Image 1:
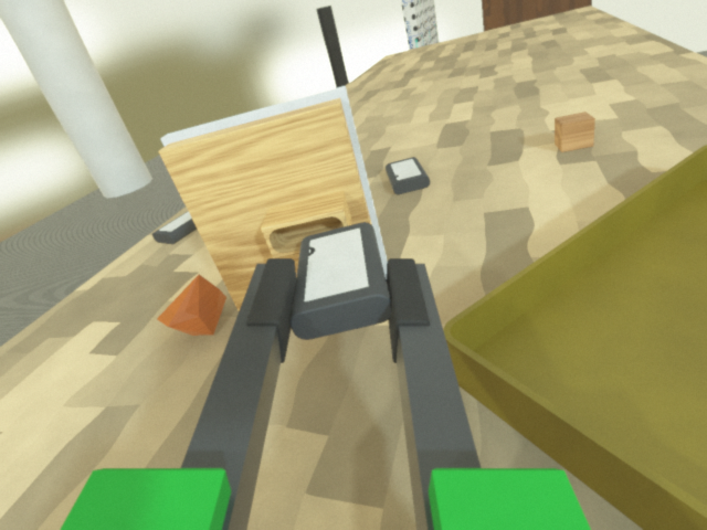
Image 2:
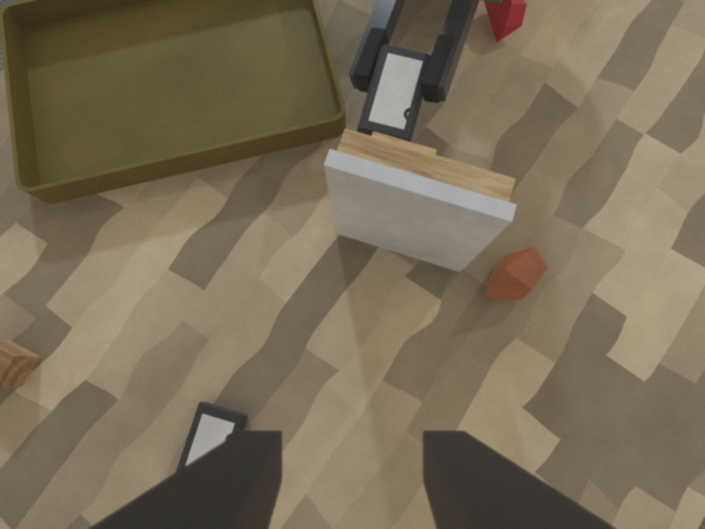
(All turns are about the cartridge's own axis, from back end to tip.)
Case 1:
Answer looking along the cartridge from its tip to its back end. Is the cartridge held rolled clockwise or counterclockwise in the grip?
clockwise
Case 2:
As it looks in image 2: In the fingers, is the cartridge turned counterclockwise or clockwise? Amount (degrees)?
14 degrees clockwise
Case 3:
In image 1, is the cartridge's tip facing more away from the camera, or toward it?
away
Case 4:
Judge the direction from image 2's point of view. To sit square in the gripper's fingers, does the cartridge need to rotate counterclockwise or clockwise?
counterclockwise
